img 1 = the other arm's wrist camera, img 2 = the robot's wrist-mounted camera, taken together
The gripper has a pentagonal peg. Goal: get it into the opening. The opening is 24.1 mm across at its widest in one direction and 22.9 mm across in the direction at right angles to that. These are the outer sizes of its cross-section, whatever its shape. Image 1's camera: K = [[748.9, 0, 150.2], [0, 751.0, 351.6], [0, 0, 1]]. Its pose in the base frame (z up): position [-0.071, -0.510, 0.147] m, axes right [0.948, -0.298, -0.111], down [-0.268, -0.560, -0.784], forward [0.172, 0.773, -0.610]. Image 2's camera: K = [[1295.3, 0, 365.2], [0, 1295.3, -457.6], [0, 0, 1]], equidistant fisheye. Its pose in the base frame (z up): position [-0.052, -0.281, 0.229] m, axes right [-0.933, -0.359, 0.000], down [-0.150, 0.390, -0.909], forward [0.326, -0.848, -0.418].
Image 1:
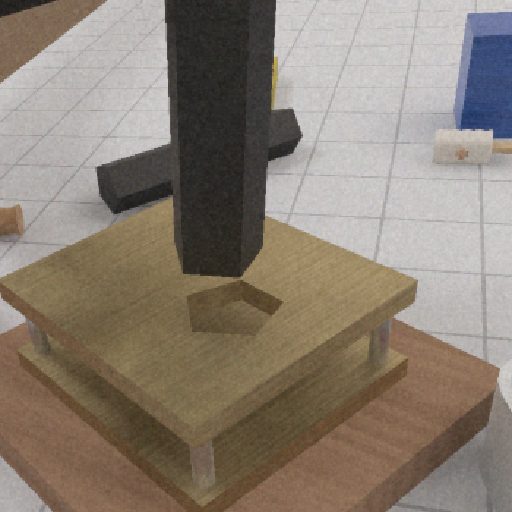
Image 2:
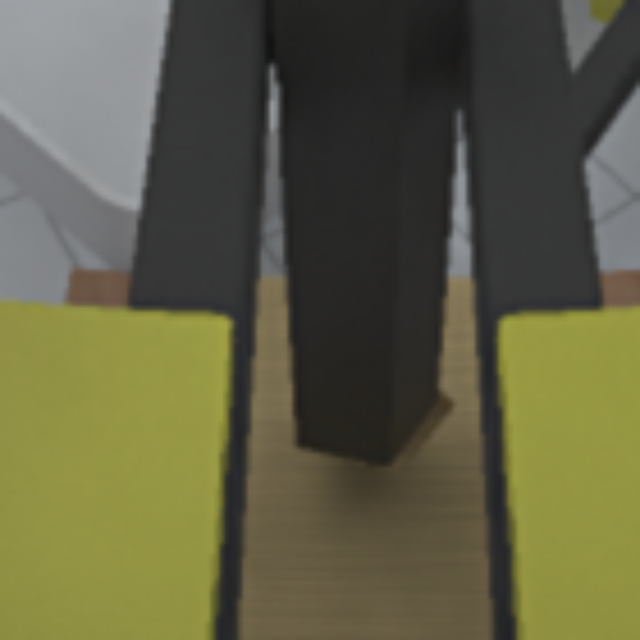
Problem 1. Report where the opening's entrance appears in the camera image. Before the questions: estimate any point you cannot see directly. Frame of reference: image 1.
(231, 308)
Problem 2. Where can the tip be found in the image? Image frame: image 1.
(216, 253)
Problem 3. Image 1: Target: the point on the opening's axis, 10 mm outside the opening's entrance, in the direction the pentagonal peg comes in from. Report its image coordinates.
(229, 272)
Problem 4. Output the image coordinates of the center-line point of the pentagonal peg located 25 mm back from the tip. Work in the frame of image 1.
(216, 157)
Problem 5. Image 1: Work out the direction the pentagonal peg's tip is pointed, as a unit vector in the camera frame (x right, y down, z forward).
[0.05, 0.74, 0.67]
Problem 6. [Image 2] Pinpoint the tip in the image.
(358, 407)
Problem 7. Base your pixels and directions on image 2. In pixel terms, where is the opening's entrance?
(371, 405)
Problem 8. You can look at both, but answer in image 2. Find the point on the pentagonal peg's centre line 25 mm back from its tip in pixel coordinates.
(358, 307)
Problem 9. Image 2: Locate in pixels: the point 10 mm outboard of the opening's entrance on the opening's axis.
(372, 376)
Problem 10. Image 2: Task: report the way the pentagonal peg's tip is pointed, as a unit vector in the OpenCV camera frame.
[-0.01, 0.95, 0.33]
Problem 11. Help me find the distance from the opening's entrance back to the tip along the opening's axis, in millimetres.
11.8 mm
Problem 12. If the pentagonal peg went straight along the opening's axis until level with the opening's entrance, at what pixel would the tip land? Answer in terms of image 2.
(358, 441)
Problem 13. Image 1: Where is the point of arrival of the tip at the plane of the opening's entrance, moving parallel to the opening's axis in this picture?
(219, 294)
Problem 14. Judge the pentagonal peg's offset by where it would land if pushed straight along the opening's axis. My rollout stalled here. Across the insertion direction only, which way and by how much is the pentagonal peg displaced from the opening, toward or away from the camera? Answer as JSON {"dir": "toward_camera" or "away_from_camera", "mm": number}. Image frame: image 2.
{"dir": "toward_camera", "mm": 6.4}
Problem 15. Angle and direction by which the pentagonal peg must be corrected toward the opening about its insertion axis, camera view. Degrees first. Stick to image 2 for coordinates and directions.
4° clockwise
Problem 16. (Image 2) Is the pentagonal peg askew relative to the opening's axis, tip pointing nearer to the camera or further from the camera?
nearer
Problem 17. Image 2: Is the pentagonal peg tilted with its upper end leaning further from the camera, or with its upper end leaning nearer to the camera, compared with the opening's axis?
further
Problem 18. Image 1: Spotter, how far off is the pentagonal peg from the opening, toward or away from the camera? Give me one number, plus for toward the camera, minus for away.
-6.1 mm
